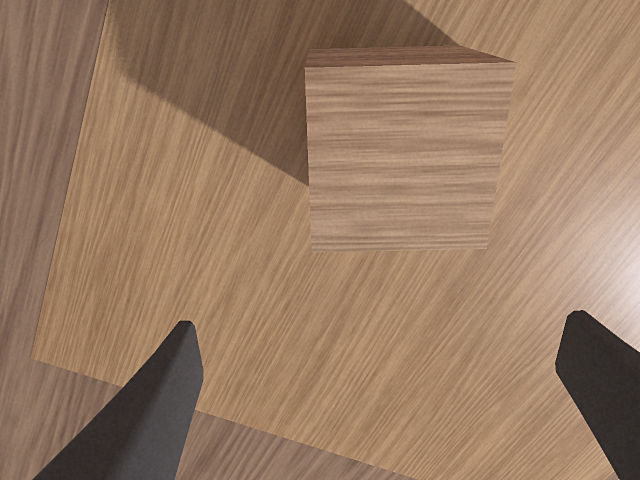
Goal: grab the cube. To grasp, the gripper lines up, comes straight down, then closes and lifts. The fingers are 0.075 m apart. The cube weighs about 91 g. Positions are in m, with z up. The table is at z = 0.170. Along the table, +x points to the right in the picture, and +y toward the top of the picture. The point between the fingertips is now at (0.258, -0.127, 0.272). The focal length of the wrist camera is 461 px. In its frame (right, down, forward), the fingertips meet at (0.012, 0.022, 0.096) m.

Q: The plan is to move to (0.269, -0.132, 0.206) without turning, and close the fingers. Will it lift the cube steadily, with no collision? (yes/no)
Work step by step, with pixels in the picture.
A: Open fingertips: (278, 231) and (499, 225)
Their height above the table: 0.036 m
Way in: clear.
The fingers overlap it by 0.018 m from their tips.
Width at the pads: 0.052 m
Once gripped, the pads press on it head-on.
Weight: about 91 g
Center of mass: (391, 141), 0.025 m horizontally from the middle of where it's gripped
The pads can hold that.
Answer: yes
